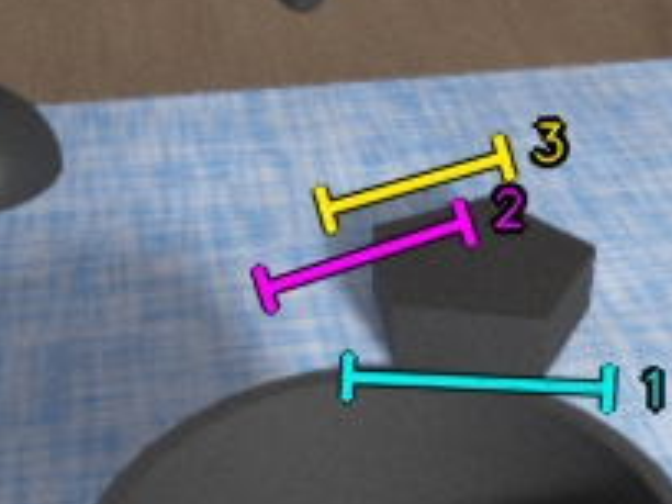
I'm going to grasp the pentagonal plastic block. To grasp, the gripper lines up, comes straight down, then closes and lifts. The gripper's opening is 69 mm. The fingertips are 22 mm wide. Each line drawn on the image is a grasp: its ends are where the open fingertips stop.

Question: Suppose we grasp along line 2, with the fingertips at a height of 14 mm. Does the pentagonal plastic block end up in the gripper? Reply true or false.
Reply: false
